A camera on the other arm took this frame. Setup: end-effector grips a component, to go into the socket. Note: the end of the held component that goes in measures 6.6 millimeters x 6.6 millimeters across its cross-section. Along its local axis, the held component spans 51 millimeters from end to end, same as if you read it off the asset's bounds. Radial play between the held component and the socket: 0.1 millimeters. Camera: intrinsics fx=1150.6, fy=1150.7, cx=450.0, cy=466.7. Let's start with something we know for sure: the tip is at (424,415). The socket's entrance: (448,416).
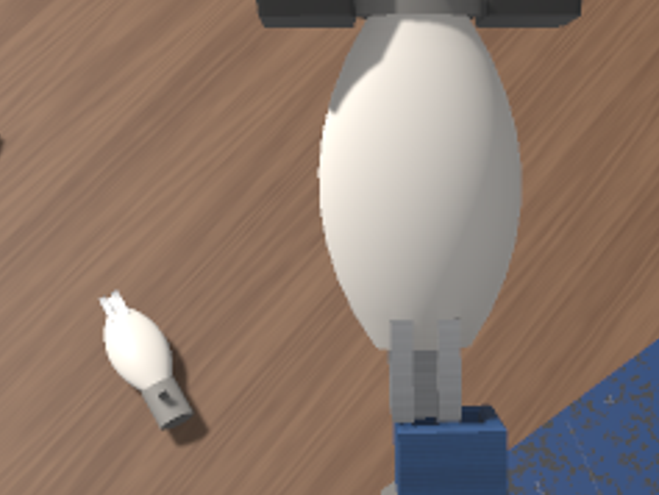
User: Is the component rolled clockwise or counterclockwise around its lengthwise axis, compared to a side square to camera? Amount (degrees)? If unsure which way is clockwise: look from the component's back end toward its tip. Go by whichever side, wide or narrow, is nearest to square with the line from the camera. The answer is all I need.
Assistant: Counterclockwise, 4 deg
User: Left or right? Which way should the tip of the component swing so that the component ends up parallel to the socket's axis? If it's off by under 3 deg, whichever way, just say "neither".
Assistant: neither
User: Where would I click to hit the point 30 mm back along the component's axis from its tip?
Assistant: (419,97)
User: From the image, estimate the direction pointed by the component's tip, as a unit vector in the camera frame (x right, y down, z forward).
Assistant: [0.01, 0.97, 0.26]
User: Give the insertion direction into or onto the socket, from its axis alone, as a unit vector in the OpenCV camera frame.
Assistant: [0.01, 0.97, 0.26]
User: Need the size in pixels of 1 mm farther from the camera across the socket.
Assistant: 2.2
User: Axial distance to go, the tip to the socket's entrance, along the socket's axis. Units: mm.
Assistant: 0.2 mm
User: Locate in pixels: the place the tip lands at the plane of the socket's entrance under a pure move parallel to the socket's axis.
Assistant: (424,416)
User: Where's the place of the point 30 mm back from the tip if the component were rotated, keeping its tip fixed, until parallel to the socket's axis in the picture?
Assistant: (418,97)
